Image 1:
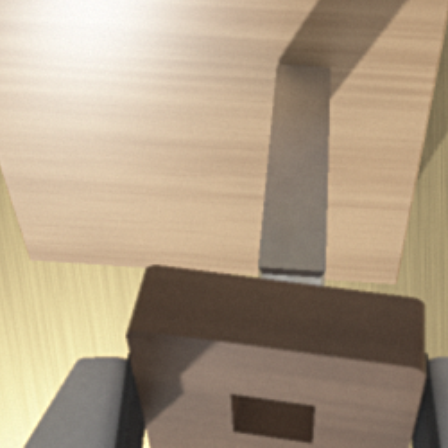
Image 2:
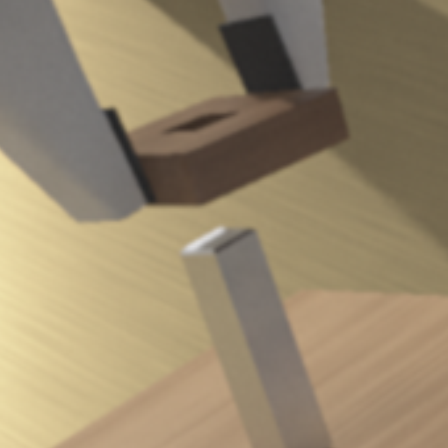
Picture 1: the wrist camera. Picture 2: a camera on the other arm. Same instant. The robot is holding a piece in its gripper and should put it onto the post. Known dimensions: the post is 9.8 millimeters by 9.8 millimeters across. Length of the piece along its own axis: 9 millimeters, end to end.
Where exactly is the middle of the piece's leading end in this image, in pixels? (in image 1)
x=282, y=352
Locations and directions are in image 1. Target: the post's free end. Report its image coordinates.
x=290, y=291
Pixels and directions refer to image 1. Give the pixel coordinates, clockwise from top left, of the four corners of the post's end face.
x=262, y=274, x=320, y=277, x=318, y=308, x=262, y=305
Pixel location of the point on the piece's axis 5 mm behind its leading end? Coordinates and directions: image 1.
x=276, y=389
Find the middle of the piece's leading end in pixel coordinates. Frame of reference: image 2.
x=214, y=172
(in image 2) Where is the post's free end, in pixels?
x=216, y=238
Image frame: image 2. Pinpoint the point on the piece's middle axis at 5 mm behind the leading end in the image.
x=206, y=144
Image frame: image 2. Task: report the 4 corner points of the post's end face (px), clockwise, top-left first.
x=183, y=248, x=219, y=228, x=249, y=228, x=213, y=249
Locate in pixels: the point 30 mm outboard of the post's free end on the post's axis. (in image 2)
x=156, y=74
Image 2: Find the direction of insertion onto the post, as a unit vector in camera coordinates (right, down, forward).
[0.33, 0.92, 0.19]
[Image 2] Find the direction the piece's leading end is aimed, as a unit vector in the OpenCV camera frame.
[0.27, 0.95, 0.17]
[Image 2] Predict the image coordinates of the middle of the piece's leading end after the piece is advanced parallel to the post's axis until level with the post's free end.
x=237, y=237
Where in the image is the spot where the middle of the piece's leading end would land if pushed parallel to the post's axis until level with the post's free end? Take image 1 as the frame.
x=287, y=272
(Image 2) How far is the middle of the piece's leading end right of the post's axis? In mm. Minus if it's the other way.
+3
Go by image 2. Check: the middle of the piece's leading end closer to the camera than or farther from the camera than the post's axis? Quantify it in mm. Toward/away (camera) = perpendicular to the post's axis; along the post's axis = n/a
4 mm closer
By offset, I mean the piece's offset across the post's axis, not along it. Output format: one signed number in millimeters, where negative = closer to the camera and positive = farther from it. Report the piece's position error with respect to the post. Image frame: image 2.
-4
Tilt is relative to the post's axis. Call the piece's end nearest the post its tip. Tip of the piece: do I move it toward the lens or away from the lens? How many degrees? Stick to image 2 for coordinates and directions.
Away from the lens, 1.5°
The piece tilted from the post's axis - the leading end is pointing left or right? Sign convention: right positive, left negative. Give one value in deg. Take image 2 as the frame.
-4.1
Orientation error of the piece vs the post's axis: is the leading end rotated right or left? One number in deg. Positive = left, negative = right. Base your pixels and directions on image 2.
+4.1
